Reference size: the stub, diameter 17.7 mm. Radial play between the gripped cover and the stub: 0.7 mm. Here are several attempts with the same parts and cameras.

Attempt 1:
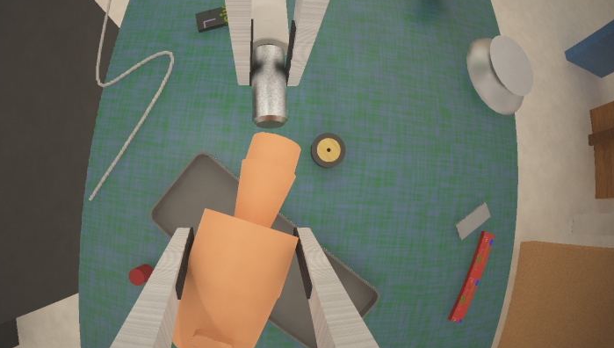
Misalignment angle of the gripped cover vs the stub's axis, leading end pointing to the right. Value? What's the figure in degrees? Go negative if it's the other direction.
18
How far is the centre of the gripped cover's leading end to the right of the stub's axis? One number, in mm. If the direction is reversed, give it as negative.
3.1
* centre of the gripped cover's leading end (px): [277, 142]
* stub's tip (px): [270, 124]
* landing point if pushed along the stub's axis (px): [276, 120]

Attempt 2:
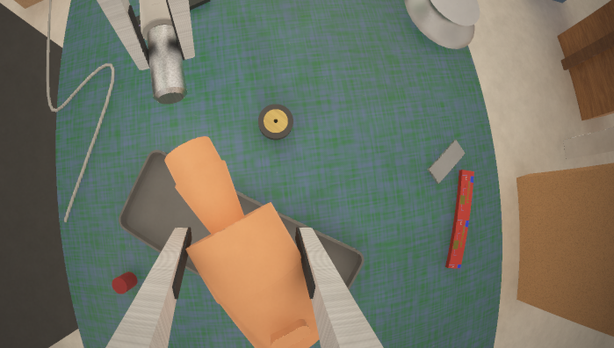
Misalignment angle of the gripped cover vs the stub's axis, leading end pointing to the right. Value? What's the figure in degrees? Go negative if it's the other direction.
-16
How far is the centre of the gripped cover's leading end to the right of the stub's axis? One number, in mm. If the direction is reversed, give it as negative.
3.6
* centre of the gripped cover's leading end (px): [187, 149]
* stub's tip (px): [170, 98]
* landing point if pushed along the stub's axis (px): [176, 90]

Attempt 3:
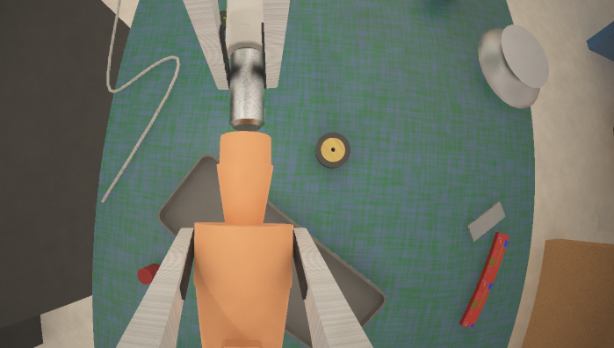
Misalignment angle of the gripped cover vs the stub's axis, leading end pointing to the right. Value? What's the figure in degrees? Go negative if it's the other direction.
1
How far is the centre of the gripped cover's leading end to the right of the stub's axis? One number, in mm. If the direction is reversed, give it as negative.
-0.7
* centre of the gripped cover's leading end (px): [245, 137]
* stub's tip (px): [247, 127]
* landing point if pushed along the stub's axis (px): [245, 120]

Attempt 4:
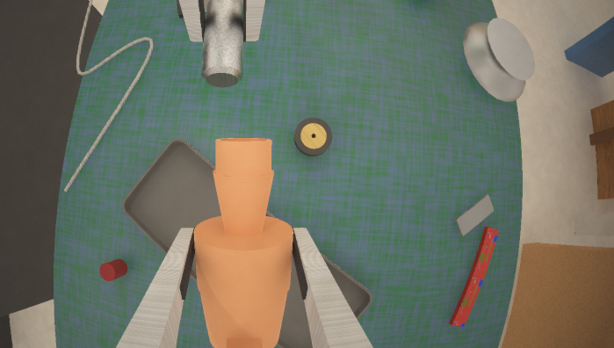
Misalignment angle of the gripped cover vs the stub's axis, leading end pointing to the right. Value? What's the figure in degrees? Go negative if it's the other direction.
-1
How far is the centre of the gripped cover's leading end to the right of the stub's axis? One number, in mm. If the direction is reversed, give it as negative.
9.2
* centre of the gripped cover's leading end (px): [243, 139]
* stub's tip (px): [221, 80]
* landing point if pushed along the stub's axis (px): [243, 83]

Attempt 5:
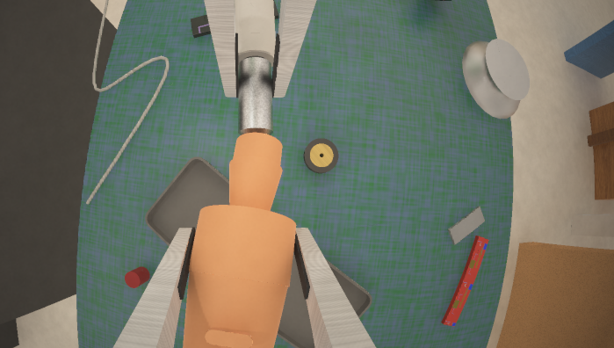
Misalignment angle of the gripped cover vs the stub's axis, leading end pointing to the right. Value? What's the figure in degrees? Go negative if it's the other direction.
8
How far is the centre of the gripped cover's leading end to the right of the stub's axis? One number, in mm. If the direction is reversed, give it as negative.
1.7
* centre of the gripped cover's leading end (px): [259, 144]
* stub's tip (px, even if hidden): [255, 136]
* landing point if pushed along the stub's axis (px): [259, 135]
